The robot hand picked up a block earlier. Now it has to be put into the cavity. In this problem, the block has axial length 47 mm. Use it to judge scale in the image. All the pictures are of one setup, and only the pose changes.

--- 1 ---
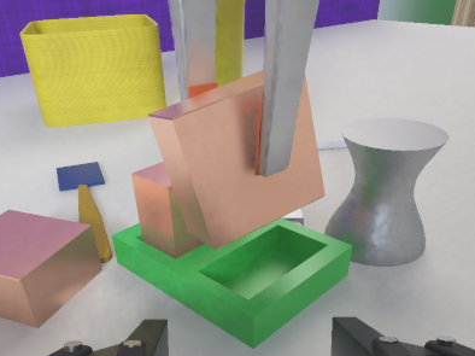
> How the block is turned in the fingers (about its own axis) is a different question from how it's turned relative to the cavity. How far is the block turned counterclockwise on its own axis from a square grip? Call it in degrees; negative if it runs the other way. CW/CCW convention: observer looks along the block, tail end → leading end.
-16.8
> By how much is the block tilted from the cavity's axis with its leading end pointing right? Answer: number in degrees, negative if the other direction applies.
14.0
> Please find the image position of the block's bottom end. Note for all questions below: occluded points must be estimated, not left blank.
(255, 214)

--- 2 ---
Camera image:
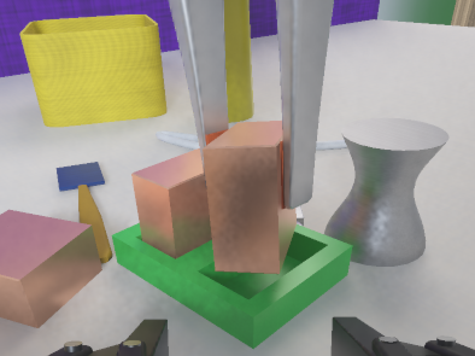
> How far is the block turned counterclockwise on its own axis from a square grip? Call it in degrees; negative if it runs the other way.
29.8
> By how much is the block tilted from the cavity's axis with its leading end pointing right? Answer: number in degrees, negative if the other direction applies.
3.5
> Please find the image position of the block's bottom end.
(259, 247)

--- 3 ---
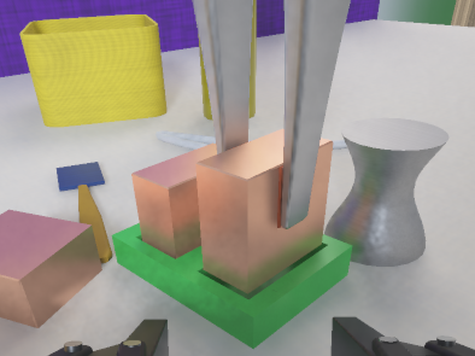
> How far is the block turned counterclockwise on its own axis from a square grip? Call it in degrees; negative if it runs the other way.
0.0
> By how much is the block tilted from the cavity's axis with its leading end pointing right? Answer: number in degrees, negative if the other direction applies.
0.0
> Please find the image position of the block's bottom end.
(264, 257)

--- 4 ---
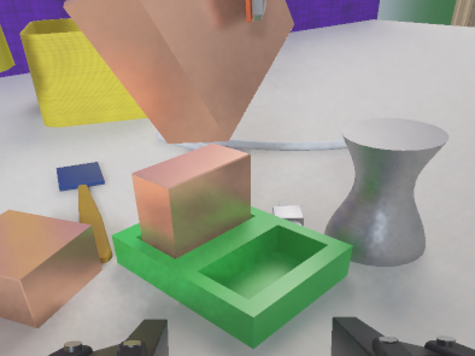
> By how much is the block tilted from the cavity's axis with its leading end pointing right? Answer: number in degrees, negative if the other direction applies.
25.2
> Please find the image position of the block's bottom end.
(231, 85)

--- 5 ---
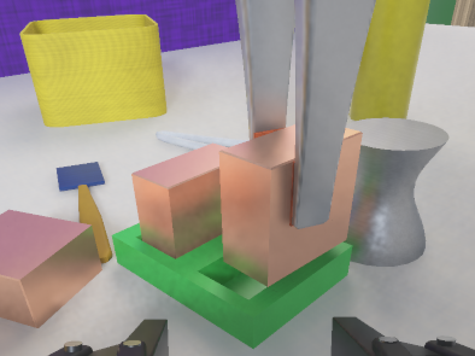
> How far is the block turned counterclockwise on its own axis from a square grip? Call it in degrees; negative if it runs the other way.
22.4
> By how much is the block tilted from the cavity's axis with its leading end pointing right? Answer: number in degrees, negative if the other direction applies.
0.0
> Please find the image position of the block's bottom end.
(286, 251)

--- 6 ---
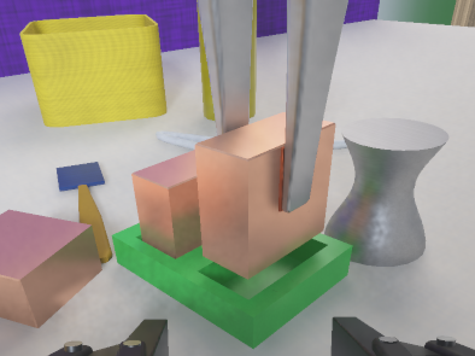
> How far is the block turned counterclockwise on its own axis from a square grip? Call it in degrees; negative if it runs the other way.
0.0
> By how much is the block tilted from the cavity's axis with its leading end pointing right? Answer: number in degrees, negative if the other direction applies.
0.0
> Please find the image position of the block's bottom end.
(265, 244)

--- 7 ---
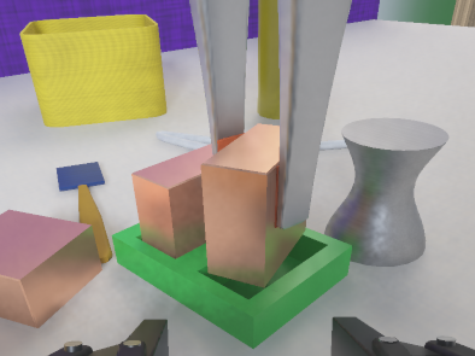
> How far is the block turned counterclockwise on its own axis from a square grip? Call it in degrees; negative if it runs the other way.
28.4
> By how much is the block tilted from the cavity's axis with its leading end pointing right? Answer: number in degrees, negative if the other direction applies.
0.1
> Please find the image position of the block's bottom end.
(260, 251)

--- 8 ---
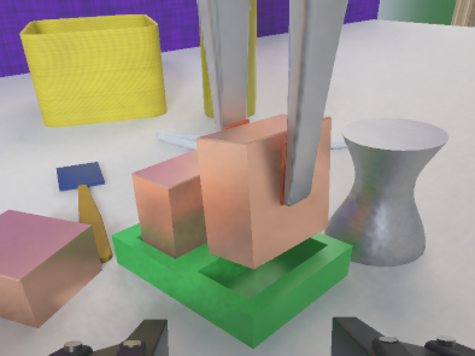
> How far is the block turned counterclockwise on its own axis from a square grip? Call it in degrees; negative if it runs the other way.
-0.2
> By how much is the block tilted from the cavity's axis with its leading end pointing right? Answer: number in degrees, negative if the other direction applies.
3.7
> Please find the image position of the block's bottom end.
(270, 240)
